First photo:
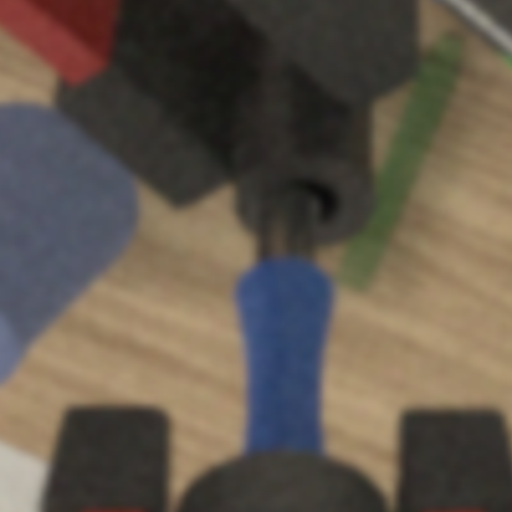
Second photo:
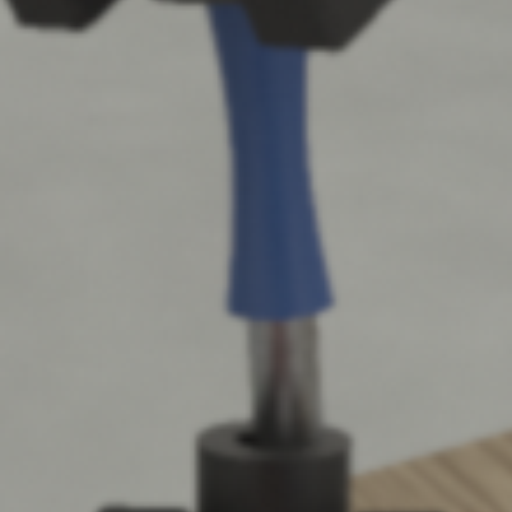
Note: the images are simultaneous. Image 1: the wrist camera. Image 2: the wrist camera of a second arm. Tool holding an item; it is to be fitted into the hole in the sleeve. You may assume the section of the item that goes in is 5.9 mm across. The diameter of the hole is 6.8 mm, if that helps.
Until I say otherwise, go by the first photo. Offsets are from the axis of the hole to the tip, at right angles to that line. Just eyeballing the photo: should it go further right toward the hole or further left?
It should go further right.
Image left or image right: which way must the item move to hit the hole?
Image right
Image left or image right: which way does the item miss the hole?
Image left
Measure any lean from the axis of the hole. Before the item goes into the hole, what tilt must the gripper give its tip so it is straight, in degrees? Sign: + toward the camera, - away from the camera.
+8°
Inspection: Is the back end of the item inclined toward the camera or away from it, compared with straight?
The back end is inclined 8° toward the camera.
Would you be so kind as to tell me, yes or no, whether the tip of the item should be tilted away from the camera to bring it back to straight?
No
